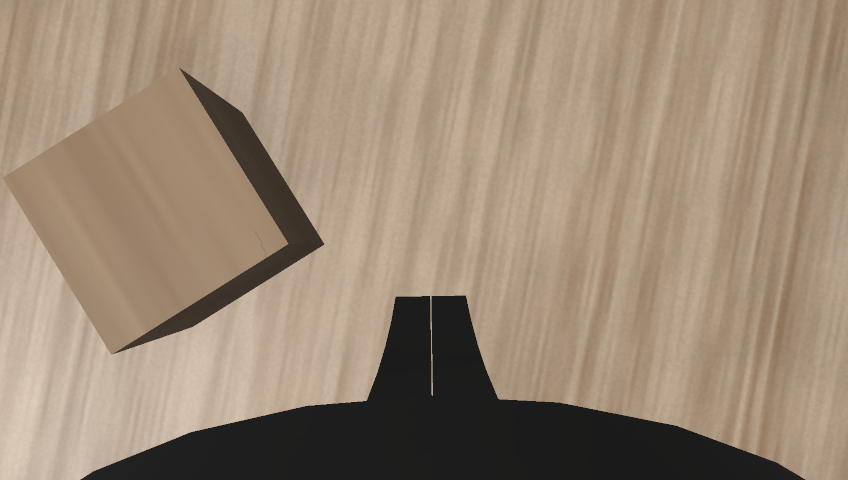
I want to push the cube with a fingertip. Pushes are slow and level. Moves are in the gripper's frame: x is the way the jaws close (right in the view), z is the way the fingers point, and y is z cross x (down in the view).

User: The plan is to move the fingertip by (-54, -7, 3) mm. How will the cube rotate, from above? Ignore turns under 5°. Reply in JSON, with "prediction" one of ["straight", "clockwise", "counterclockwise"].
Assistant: {"prediction": "clockwise"}

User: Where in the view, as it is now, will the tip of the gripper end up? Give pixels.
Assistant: (131, 283)

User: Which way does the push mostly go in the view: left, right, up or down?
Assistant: left

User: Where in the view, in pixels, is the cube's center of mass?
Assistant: (186, 215)
